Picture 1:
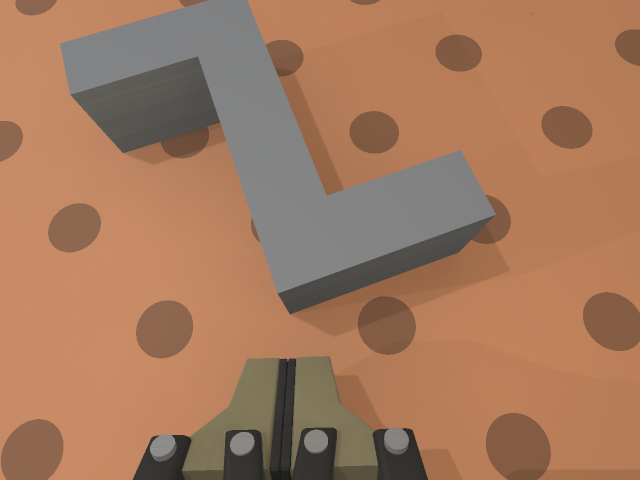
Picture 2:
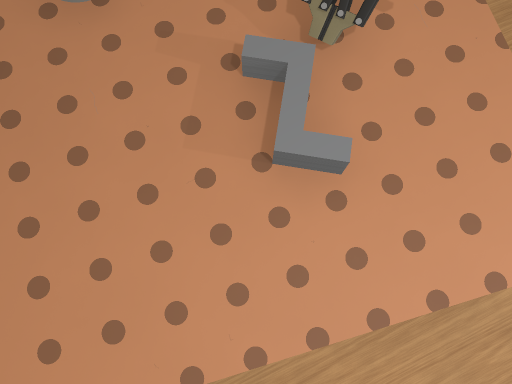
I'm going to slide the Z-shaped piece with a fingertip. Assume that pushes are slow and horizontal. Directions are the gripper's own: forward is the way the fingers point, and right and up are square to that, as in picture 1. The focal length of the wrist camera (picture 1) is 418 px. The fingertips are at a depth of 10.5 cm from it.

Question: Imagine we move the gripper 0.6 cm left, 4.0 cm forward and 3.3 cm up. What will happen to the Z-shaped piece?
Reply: It slides along with almost no turn.

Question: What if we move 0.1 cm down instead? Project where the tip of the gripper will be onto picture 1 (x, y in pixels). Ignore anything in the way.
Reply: (290, 385)

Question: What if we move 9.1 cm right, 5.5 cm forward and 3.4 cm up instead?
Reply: (577, 161)

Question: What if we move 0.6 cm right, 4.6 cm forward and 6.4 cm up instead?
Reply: (303, 79)

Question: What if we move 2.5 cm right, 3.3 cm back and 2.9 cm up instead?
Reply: (435, 425)
